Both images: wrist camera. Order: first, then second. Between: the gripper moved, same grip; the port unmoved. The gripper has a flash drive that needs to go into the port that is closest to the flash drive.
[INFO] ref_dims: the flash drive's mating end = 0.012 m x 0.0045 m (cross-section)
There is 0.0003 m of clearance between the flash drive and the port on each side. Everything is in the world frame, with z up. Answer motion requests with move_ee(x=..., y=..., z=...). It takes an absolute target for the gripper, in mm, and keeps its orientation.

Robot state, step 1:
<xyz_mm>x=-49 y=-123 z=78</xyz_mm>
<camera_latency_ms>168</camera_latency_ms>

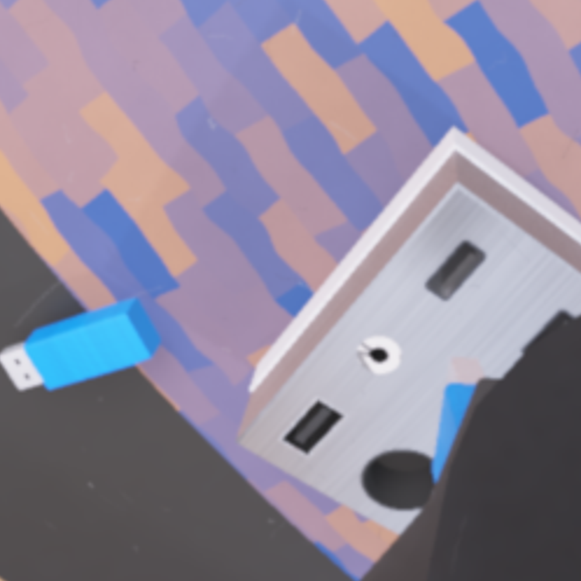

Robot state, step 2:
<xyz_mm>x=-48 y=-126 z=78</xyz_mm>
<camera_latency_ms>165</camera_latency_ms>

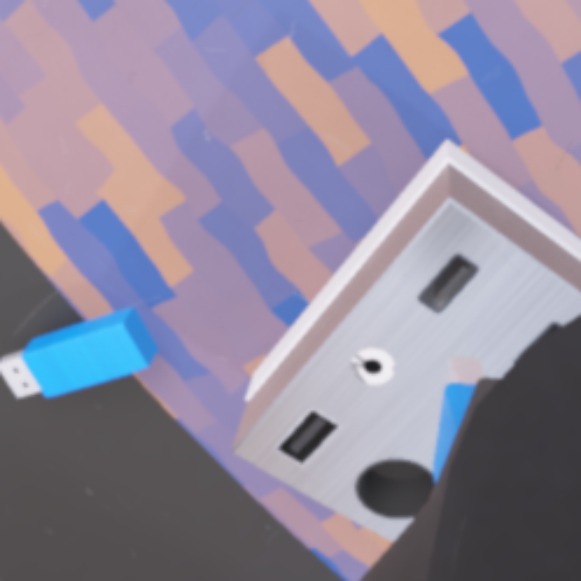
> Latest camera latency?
165 ms
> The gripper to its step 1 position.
move_ee(x=-49, y=-123, z=78)
